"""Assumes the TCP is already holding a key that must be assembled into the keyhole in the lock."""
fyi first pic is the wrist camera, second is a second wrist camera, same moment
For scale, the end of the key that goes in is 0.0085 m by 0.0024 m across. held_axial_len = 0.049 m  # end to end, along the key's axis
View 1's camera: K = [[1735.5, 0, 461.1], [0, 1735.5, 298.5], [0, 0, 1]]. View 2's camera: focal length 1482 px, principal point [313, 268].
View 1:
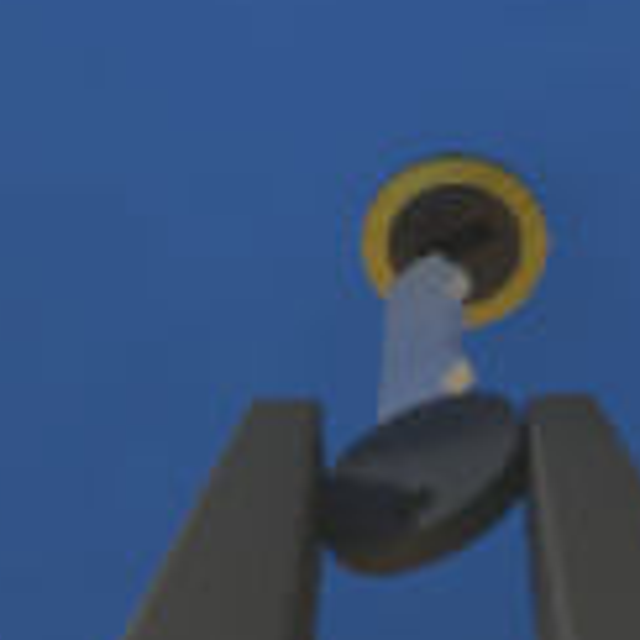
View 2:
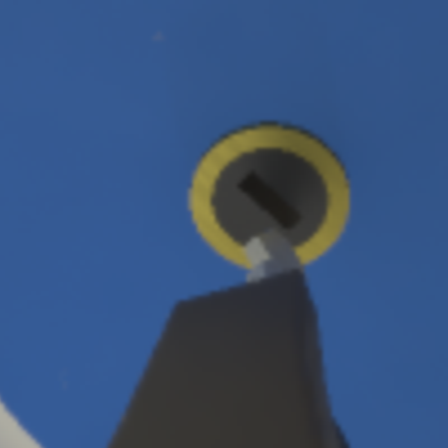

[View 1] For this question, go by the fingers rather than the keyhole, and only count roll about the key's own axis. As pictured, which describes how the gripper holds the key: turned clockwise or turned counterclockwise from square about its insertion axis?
It's held turned counterclockwise from square.
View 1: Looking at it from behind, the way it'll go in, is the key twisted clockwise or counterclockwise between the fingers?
counterclockwise
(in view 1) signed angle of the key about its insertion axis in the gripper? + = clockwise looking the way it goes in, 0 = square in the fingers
-26°
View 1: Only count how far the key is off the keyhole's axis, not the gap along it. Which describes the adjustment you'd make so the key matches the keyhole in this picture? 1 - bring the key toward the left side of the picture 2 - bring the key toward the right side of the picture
2
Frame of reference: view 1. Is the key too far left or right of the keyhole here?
left
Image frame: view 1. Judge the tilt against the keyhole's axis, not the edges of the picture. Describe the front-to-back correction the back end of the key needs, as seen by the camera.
Leaning toward the camera
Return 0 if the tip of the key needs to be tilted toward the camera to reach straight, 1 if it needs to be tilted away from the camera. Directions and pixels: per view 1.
1
